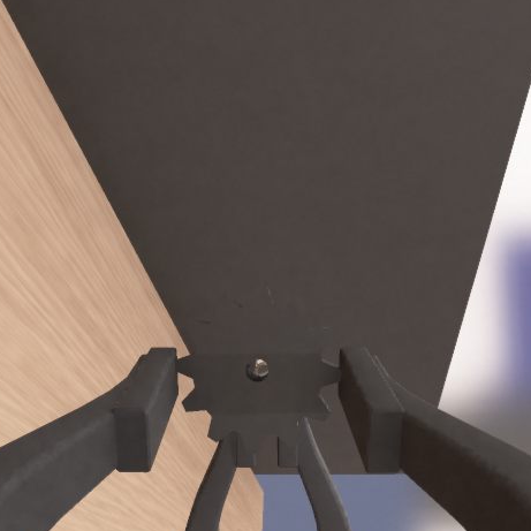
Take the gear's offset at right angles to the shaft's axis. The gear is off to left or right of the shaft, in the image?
Left
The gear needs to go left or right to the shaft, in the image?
Right
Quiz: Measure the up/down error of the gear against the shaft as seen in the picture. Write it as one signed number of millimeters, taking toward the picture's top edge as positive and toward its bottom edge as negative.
+2.0 mm
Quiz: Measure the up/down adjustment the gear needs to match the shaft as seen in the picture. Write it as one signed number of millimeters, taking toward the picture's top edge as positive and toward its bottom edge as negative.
-2.0 mm
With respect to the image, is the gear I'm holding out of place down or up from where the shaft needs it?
up
